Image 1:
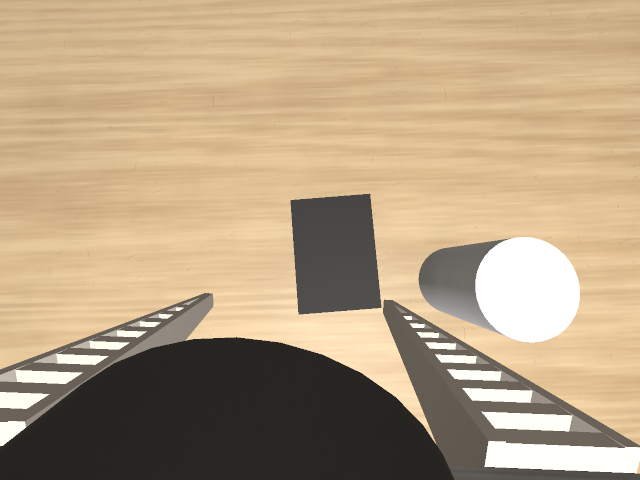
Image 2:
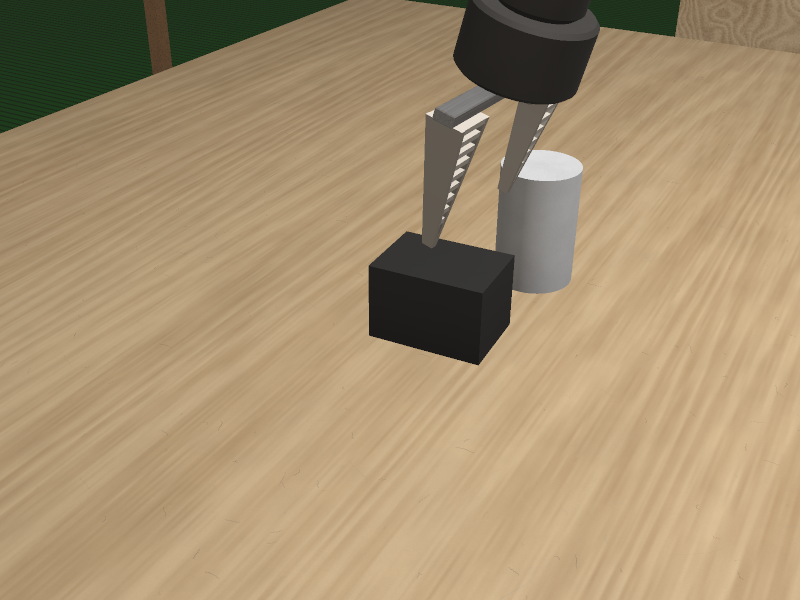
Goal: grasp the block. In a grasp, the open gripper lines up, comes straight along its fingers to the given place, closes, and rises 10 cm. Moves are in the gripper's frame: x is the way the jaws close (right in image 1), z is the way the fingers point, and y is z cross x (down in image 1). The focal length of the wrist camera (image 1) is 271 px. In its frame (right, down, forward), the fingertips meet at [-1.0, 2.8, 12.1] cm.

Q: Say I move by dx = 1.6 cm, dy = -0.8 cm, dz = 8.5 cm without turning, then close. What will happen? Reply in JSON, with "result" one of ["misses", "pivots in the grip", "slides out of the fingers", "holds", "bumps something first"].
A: {"result": "holds"}

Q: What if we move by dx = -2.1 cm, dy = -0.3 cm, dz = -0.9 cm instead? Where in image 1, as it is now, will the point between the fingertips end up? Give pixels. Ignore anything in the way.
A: [244, 302]

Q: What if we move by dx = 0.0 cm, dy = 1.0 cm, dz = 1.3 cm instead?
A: [300, 311]
